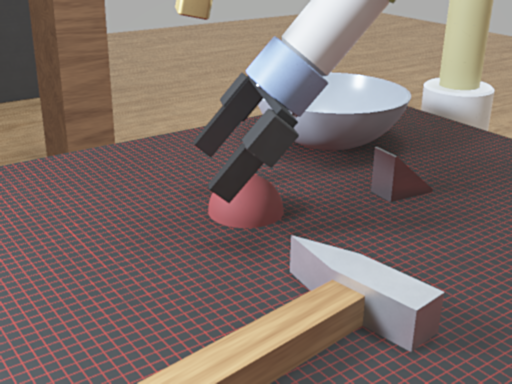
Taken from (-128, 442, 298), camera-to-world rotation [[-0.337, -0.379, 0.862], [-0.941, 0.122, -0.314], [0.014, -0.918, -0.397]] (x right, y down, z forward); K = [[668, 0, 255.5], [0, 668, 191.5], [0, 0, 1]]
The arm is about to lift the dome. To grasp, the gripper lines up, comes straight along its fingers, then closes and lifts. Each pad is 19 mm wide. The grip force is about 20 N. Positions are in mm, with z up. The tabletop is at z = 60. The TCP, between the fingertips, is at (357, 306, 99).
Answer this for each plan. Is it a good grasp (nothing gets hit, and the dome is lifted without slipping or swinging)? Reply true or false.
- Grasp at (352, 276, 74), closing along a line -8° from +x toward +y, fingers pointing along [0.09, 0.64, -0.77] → true
